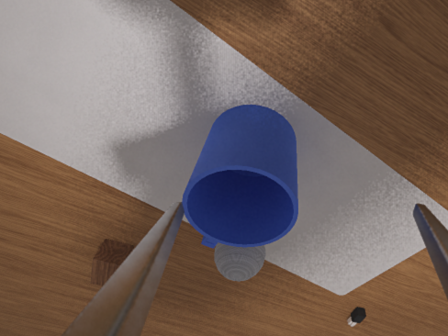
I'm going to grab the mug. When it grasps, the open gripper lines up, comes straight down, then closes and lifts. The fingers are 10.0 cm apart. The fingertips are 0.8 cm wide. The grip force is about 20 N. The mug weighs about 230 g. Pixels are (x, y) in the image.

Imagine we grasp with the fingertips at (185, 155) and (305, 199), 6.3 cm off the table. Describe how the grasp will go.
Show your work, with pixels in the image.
Way in: clear.
The fingers overlap it by 2.4 cm from their tips.
Width at the pads: 8.1 cm
Once gripped, the pads press on it about 10° from head-on.
Weight: about 230 g
Center of mass: (245, 171), 1.6 cm horizontally from the middle of where it's gripped
The pads can hold that.
Answer: It's held firmly, and lifts cleanly.
